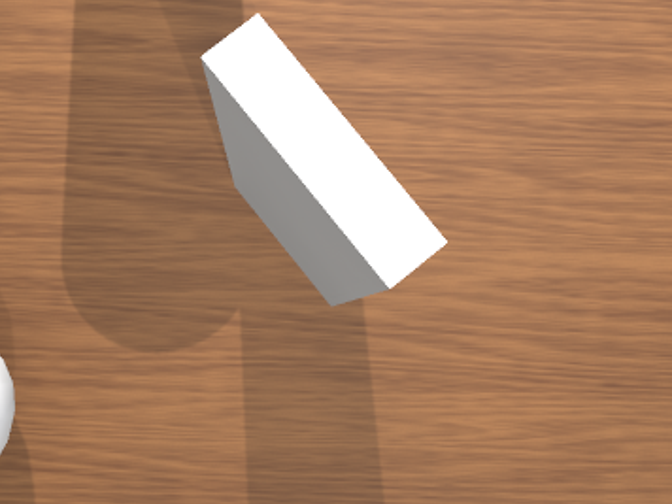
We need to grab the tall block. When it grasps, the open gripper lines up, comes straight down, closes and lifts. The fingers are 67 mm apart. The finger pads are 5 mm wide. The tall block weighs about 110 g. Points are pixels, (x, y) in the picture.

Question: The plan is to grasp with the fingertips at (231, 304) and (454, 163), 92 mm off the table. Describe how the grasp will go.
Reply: It's held firmly, and lifts cleanly.
